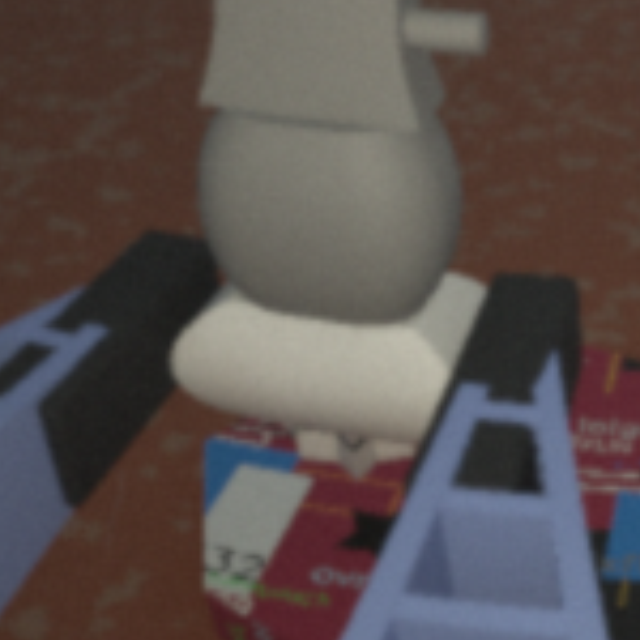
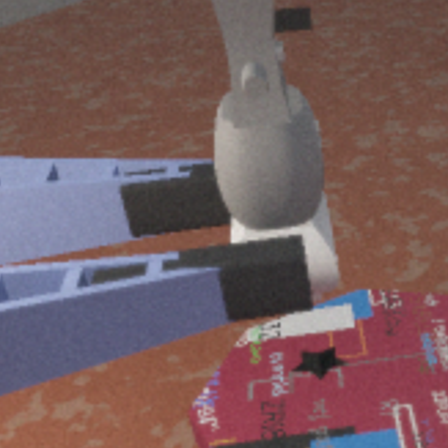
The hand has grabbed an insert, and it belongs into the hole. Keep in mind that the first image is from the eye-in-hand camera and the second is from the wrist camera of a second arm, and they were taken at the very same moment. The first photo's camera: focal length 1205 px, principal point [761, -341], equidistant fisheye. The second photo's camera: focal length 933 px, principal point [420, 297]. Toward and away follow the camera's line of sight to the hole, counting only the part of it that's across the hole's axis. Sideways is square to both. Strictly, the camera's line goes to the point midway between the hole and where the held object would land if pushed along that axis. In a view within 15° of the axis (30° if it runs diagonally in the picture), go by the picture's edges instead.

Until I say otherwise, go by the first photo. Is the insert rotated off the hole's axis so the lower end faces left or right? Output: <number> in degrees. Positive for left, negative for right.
1.2

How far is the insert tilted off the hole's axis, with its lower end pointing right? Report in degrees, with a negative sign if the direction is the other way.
-1.2

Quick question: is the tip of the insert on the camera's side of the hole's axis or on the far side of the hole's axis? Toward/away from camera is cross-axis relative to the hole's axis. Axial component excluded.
camera's side

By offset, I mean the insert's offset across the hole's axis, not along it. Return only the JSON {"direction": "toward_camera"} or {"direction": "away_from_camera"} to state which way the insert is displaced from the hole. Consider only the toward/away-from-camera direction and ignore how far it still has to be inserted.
{"direction": "toward_camera"}

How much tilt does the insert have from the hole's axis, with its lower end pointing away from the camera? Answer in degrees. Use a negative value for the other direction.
-0.1
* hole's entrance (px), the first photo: [385, 534]
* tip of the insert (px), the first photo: [357, 447]
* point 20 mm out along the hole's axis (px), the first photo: [367, 424]
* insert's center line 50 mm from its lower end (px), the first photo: [322, 92]
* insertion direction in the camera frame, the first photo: [-0.01, 1.00, 0.00]
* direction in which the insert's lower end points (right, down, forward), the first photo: [-0.03, 1.00, -0.01]
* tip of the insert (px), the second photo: [291, 298]
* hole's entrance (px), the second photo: [319, 362]
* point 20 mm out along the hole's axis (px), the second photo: [308, 293]
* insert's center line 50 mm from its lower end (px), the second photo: [260, 97]
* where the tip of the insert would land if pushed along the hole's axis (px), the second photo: [302, 364]
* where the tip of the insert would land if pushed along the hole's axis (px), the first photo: [376, 553]

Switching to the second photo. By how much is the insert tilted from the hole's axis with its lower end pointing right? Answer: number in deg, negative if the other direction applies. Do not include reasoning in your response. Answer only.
-0.5
